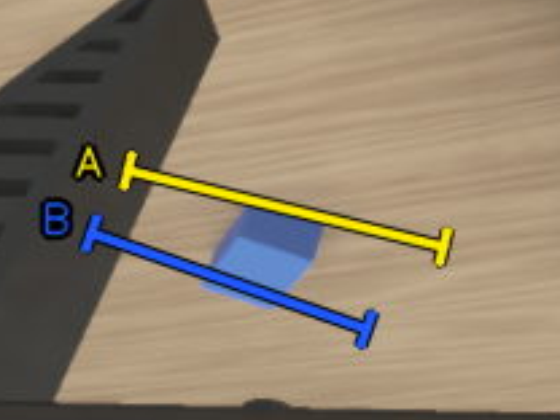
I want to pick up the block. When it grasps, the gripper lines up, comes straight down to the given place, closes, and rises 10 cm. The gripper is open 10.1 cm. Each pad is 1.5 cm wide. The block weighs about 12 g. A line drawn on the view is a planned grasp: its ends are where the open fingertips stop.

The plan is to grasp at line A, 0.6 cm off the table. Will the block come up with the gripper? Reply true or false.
false
